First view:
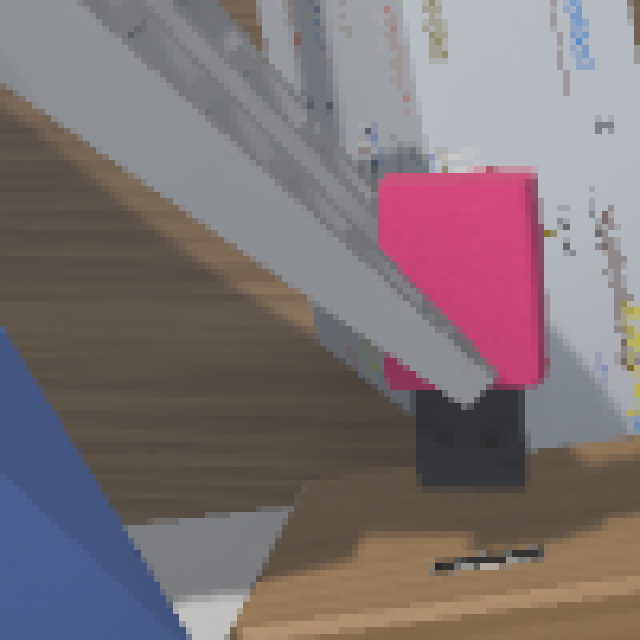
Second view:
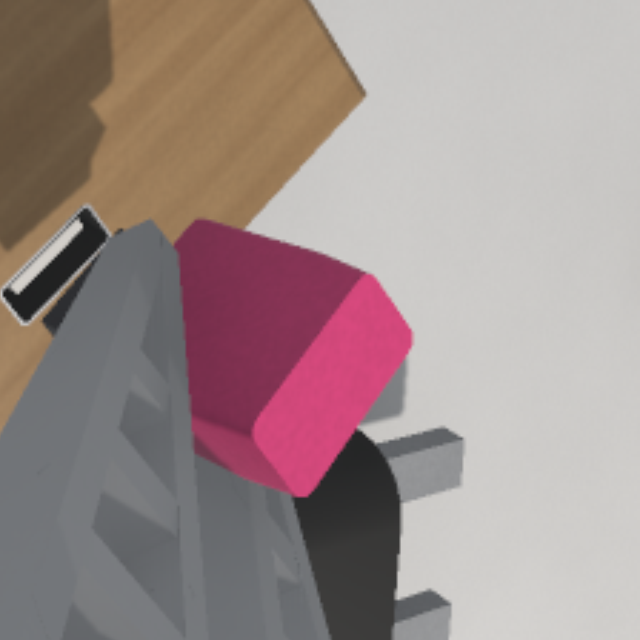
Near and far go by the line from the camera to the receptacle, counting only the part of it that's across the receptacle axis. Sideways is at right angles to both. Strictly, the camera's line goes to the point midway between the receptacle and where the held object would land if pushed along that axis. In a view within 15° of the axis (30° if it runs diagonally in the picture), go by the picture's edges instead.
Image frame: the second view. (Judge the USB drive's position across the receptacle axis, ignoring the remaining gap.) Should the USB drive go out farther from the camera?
Yes
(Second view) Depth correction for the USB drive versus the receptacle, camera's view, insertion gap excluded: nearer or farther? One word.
farther
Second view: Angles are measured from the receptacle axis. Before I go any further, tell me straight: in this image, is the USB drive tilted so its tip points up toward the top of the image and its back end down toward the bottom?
No
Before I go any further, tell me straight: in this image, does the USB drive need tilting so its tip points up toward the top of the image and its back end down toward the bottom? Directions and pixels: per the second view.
Yes
